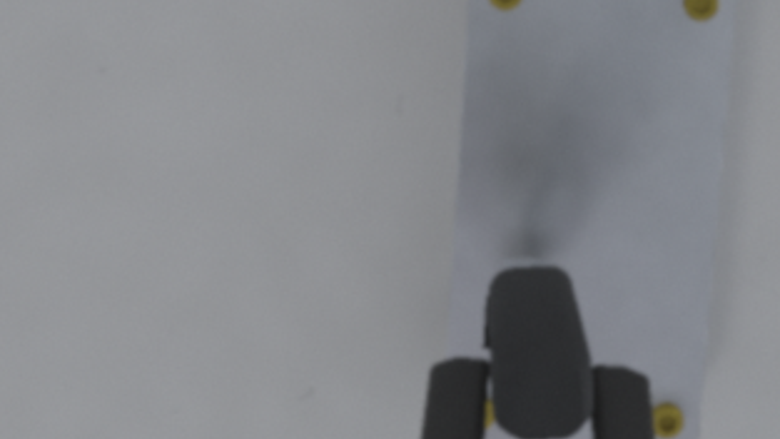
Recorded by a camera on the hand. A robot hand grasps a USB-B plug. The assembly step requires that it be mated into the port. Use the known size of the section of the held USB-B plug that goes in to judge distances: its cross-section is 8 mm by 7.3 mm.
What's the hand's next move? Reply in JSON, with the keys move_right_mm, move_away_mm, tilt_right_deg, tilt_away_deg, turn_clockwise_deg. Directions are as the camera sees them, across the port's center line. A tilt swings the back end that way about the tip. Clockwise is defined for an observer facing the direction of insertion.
{"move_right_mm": -2.9, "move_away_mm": 8.7, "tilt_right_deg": -1, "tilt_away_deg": 10, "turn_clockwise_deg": 6}
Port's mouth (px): [509, 323]
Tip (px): [528, 285]
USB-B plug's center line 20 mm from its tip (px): [533, 324]
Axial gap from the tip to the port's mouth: 6 mm
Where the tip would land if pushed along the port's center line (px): [527, 268]
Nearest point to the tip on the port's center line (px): [510, 341]
